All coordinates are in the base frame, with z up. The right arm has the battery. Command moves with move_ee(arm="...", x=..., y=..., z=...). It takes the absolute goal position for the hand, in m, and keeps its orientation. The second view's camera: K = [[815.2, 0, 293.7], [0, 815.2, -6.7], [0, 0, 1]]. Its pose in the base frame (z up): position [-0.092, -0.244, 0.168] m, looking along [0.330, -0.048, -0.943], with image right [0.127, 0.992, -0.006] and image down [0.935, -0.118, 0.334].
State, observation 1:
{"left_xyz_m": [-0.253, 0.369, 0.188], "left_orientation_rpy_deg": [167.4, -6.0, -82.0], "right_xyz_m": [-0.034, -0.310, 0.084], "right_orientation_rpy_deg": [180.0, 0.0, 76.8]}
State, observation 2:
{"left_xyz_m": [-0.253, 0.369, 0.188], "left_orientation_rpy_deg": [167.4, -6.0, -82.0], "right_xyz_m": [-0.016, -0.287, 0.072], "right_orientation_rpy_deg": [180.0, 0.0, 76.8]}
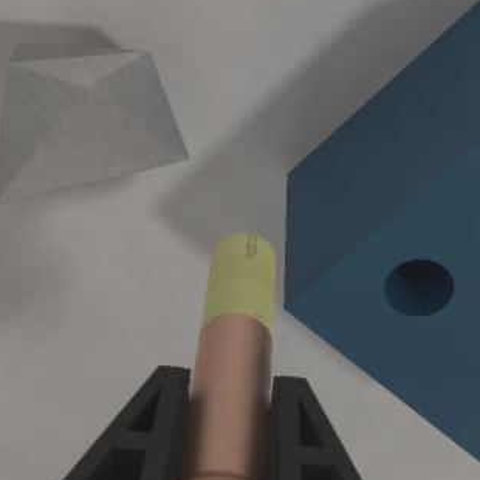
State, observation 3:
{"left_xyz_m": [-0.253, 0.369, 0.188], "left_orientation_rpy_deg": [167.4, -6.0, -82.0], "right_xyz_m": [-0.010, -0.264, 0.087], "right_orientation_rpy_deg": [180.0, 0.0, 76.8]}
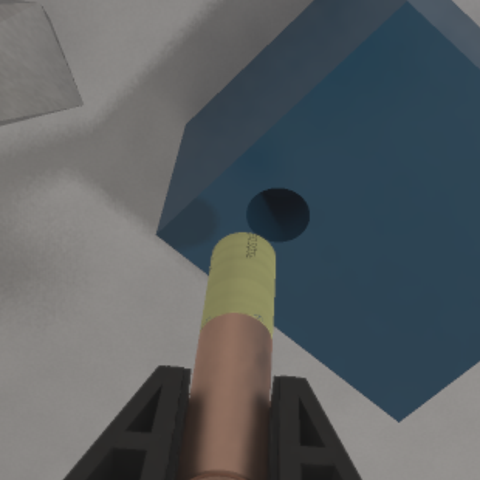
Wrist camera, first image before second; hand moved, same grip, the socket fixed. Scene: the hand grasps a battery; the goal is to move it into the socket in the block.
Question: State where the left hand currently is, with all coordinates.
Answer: [-0.253, 0.369, 0.188]
